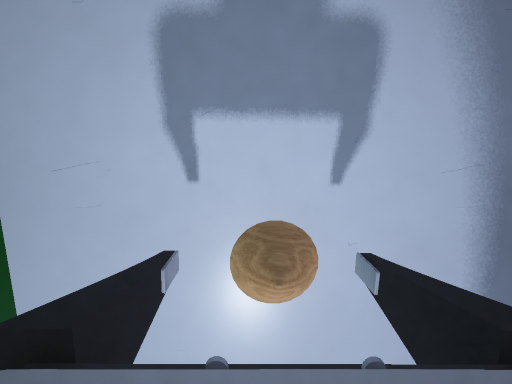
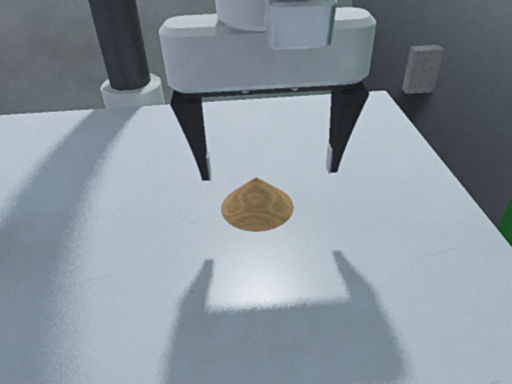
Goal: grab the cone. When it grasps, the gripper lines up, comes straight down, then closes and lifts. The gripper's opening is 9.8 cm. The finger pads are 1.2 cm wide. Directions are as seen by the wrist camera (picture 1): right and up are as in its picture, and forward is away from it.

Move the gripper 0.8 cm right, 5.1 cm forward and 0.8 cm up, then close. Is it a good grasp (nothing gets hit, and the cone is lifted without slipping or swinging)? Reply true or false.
false
